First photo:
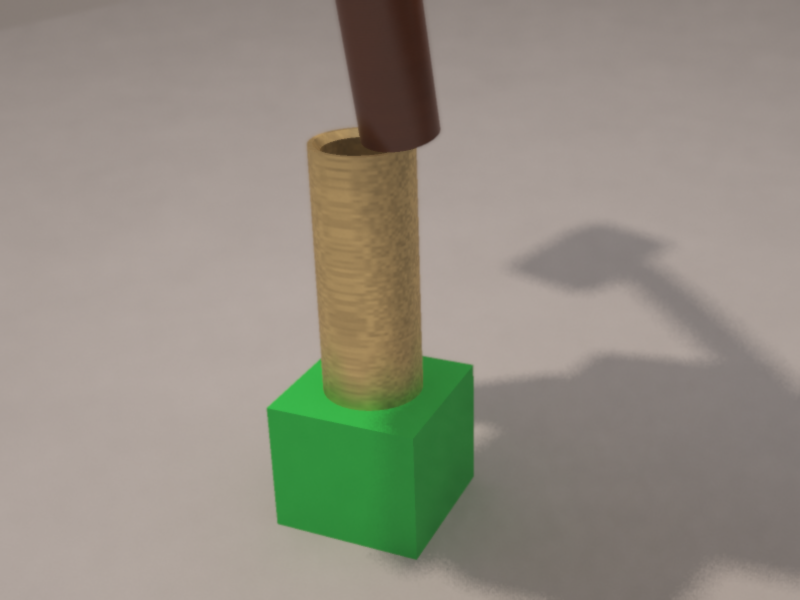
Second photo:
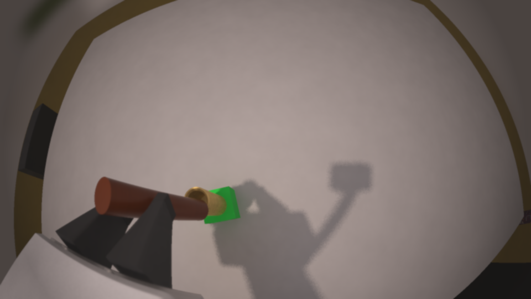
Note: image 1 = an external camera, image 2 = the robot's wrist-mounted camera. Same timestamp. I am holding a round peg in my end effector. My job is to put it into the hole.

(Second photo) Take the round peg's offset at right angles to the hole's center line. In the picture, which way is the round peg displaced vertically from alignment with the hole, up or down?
Down

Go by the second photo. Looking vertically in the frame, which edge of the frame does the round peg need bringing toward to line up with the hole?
The top edge

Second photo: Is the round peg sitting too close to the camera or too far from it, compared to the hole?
Too close

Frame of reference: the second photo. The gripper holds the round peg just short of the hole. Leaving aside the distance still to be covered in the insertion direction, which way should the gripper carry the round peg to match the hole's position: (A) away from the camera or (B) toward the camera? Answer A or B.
A

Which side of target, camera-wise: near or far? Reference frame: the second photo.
Near.

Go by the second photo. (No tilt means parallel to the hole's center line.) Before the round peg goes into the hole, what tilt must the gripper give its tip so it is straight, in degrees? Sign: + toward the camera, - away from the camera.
-11°

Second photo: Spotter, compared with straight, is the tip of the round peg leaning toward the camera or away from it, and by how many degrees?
Toward the camera, 11°
